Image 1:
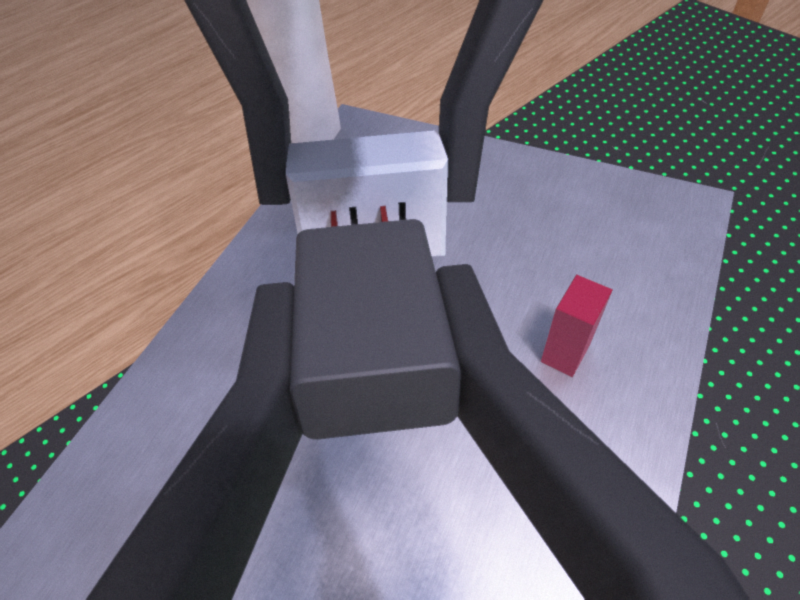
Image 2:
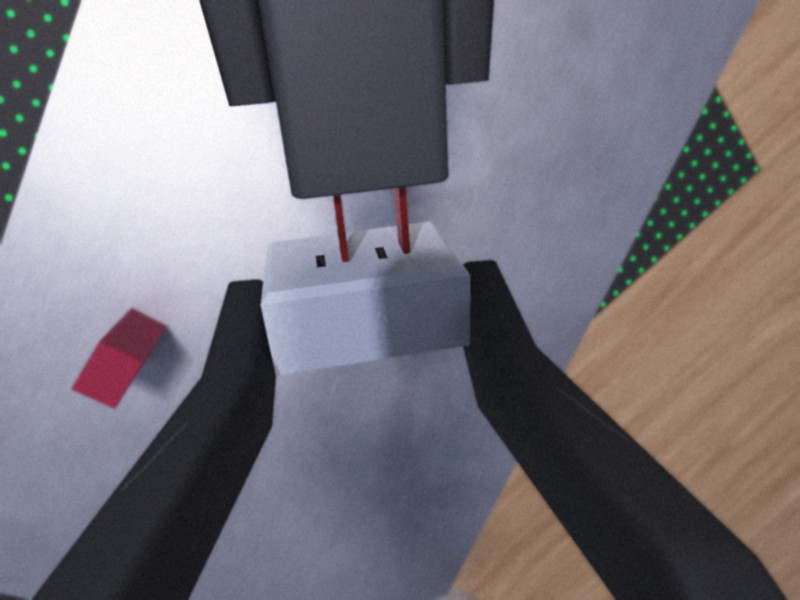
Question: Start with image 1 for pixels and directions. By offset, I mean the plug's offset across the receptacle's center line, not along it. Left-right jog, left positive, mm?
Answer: -5.0 mm
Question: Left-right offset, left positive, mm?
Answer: 5.0 mm
